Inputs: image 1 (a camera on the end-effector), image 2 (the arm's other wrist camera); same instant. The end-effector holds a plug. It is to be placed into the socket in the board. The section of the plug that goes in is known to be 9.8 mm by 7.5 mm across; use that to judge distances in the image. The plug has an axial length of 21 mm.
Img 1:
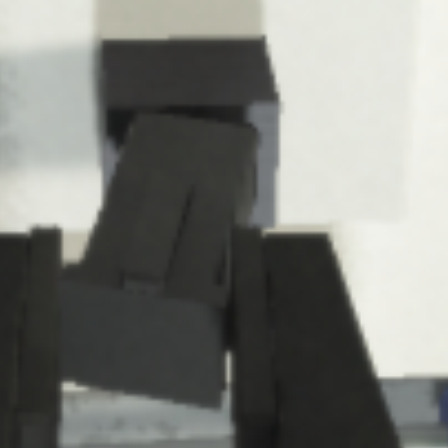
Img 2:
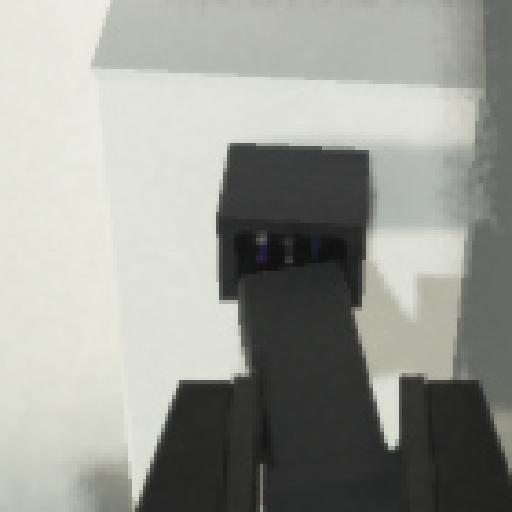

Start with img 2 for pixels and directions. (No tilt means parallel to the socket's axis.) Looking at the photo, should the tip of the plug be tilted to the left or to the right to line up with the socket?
To the right.

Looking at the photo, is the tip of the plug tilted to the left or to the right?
To the left.

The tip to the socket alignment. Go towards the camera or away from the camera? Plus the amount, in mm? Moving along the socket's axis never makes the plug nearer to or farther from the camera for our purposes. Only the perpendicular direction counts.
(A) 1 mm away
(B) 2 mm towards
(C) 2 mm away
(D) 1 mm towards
B

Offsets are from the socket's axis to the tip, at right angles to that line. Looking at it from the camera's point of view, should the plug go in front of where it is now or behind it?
front

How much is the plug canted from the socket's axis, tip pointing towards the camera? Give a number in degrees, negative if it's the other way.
1
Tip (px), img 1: (194, 158)
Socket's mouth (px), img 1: (192, 168)
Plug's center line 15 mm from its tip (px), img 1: (157, 284)
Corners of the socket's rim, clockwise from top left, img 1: (126, 125), (259, 122), (256, 210), (125, 214)
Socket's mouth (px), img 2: (290, 264)
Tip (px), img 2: (289, 291)
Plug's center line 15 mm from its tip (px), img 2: (320, 439)
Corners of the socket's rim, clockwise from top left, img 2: (234, 230), (347, 237), (345, 297), (236, 290)
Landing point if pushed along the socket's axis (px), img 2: (290, 278)
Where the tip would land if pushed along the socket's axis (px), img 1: (192, 147)

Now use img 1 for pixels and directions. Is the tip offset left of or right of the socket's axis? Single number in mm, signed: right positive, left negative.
0

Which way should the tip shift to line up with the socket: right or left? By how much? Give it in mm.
0 mm

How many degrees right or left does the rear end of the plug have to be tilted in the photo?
15° right.
